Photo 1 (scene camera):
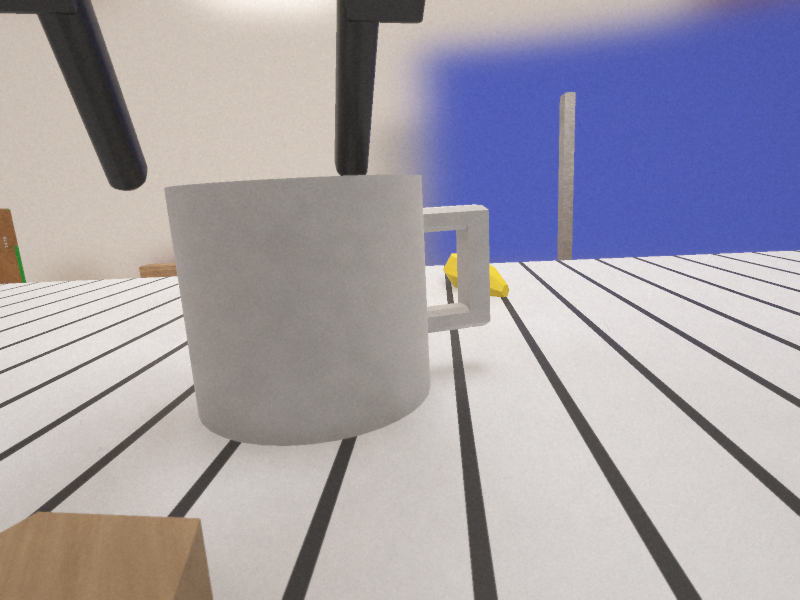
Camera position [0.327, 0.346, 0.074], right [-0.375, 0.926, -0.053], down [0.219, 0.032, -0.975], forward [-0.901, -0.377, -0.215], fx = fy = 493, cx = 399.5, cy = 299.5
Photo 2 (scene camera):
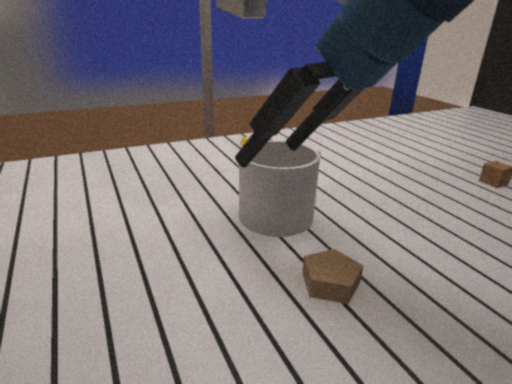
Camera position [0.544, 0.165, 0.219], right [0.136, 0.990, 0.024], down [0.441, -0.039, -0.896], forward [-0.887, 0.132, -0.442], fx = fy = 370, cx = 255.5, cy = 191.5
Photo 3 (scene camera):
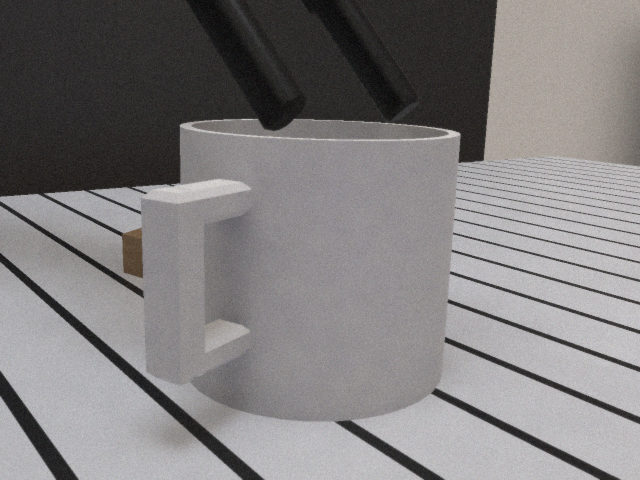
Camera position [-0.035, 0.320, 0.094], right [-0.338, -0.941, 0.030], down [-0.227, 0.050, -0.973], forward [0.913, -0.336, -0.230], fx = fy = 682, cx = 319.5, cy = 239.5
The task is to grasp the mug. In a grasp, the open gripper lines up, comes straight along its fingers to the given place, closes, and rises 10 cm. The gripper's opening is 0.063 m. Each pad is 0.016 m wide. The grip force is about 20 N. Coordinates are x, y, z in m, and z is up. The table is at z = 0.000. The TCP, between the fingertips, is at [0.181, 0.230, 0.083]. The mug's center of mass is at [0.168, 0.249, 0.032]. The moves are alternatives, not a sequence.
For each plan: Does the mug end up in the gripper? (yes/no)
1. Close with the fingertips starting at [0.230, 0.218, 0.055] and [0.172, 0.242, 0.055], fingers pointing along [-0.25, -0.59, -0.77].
yes
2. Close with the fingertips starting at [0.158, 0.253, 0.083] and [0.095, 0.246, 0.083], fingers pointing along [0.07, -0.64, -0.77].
no
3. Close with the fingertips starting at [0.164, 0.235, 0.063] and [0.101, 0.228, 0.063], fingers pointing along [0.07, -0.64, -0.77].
yes
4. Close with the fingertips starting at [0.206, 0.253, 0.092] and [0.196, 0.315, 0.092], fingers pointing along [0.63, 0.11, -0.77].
no
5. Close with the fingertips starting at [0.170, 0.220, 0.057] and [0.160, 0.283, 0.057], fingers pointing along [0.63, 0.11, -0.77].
no
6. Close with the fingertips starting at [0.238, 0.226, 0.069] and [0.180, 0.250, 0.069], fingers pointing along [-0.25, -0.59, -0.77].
yes
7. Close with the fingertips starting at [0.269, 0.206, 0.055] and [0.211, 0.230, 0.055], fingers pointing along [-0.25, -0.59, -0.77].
no
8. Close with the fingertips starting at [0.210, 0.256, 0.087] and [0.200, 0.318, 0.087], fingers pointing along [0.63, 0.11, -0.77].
no
